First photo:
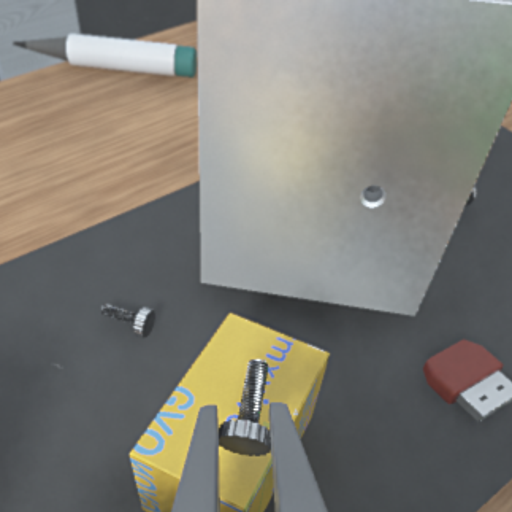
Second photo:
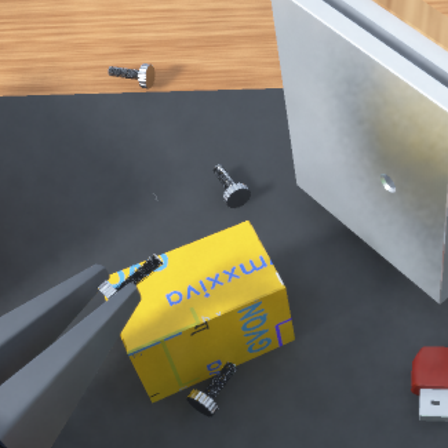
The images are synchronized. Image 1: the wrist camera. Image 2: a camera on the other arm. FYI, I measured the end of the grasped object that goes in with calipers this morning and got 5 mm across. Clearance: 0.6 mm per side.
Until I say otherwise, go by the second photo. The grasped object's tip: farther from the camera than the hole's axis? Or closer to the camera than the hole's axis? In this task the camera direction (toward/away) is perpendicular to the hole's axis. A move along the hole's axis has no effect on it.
farther

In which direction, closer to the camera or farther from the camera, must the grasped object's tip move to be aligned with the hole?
closer

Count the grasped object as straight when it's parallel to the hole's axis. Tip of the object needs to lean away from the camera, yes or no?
Yes
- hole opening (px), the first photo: (372, 196)
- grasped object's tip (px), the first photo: (258, 363)
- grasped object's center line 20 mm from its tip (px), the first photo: (243, 444)
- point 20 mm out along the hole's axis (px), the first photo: (371, 235)
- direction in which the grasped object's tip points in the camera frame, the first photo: [0.19, -0.88, 0.45]
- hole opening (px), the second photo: (387, 182)
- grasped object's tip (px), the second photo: (159, 258)
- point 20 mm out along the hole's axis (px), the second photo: (347, 213)
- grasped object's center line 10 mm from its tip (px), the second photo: (135, 279)
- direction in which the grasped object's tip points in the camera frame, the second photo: [0.69, -0.66, 0.30]
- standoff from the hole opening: 80.6 mm
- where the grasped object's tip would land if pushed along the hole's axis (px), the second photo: (339, 134)
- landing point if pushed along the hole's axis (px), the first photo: (297, 168)
